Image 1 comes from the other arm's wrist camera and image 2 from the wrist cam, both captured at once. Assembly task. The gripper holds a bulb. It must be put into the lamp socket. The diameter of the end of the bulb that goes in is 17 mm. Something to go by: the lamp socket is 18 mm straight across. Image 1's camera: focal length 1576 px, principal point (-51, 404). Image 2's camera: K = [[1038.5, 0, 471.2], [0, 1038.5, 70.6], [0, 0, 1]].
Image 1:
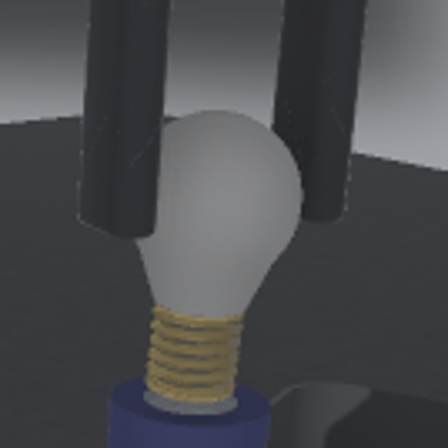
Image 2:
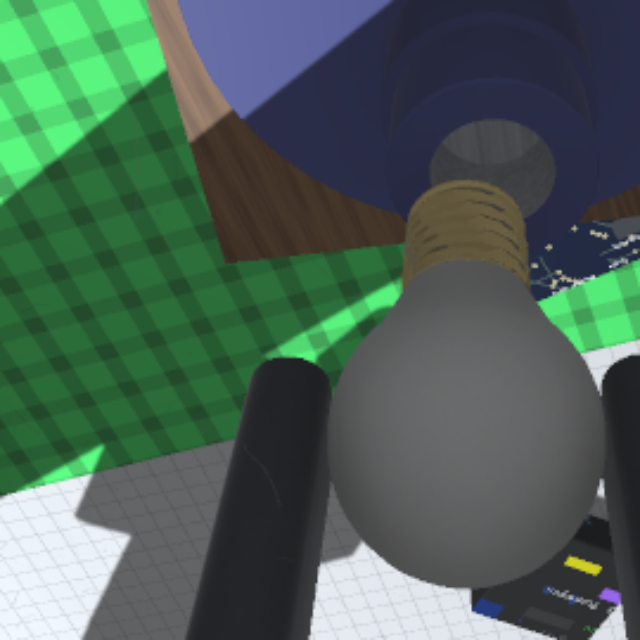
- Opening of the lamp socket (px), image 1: (190, 398)
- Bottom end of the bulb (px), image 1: (189, 386)
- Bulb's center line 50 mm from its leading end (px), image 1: (222, 121)
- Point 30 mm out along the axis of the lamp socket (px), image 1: (202, 246)
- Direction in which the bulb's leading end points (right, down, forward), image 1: [-0.06, 0.92, 0.40]
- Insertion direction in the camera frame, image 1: [-0.02, 0.94, 0.34]
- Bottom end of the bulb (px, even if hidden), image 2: (465, 223)
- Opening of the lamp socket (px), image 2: (492, 174)
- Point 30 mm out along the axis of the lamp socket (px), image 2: (499, 312)
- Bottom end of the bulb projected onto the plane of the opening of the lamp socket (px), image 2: (465, 205)
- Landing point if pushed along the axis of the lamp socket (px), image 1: (187, 410)

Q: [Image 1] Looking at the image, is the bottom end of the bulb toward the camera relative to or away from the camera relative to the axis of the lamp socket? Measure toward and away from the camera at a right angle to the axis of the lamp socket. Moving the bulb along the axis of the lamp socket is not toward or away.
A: Toward

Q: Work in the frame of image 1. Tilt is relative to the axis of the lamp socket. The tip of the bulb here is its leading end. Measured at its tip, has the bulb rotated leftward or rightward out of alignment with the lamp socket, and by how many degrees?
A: Leftward, 2°

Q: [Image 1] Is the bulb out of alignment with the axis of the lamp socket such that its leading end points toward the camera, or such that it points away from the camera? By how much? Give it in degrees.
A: Away, 4°

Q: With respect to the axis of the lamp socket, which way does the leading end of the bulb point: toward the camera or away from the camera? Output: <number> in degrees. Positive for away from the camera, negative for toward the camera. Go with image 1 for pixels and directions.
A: 4
